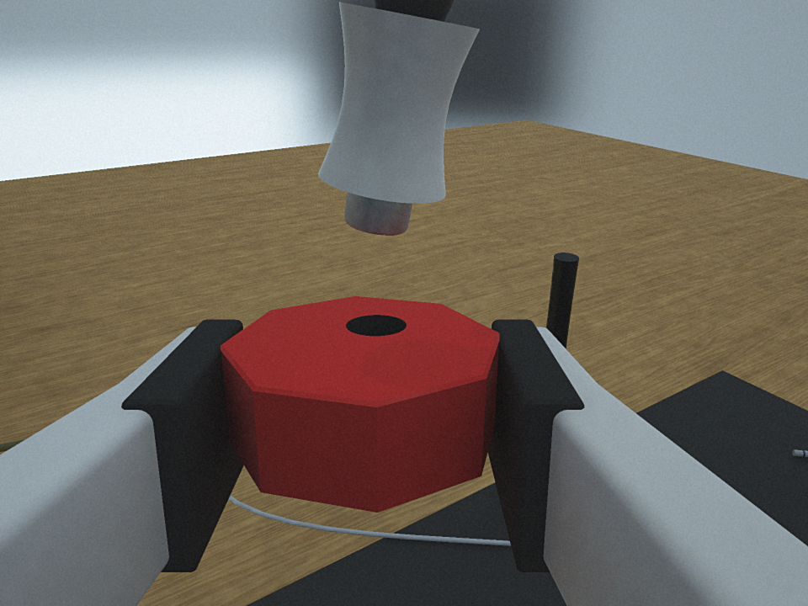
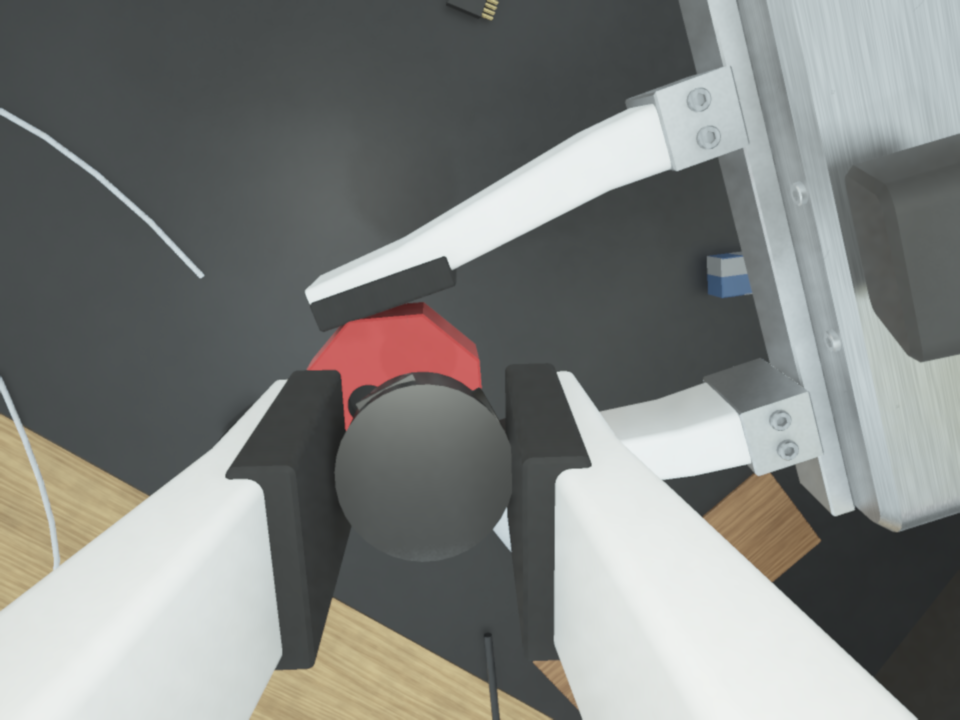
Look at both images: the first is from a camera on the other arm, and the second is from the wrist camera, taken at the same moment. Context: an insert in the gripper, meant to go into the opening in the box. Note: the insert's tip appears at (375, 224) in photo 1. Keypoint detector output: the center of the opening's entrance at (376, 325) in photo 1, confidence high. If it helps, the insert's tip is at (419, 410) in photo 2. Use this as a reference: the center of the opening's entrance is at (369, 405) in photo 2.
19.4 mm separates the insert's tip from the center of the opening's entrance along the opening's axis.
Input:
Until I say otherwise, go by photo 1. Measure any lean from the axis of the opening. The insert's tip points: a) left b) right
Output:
a
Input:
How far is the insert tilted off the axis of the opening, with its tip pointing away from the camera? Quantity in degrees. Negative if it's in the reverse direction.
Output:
+6
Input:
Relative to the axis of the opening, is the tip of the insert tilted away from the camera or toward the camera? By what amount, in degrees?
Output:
Away, 6 degrees
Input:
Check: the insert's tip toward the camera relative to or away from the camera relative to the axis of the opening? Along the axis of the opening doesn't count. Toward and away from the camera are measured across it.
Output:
Toward
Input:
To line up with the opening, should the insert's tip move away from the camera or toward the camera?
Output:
Away
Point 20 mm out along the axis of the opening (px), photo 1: (375, 204)
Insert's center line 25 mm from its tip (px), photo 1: (407, 28)
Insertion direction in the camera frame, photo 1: [-0.01, 0.95, 0.32]
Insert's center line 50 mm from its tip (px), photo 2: (423, 457)
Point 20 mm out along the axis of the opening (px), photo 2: (361, 434)
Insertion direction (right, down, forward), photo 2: [-0.06, -0.26, 0.96]
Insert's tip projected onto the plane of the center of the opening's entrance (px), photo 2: (420, 384)
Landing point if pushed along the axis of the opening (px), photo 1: (376, 356)
